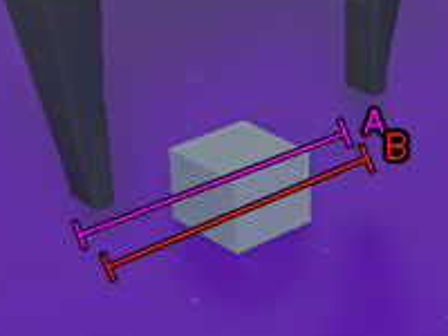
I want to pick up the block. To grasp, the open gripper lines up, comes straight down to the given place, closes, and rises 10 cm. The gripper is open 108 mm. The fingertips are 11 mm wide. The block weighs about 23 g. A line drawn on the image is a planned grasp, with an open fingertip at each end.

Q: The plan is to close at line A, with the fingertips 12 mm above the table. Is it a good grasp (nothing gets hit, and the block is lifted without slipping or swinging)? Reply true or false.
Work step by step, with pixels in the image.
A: Open fingertips: [79, 235] and [345, 133]
Way in: clear.
The fingers overlap it by 14 mm from their tips.
Width at the pads: 30 mm
Once gripped, the pads press on it head-on.
Weight: about 23 g
Center of mass: [240, 185], 8 mm horizontally from the middle of where it's gripped
The pads can hold that.
Answer: true
